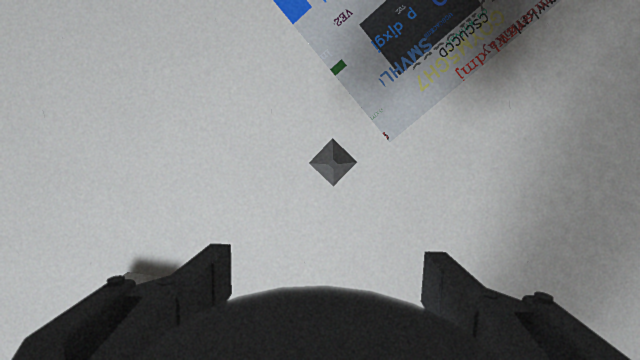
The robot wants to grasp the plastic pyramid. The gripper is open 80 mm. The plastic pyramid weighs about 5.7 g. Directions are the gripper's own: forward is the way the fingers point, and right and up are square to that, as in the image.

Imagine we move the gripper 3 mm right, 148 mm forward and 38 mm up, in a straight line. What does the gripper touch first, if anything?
Nothing
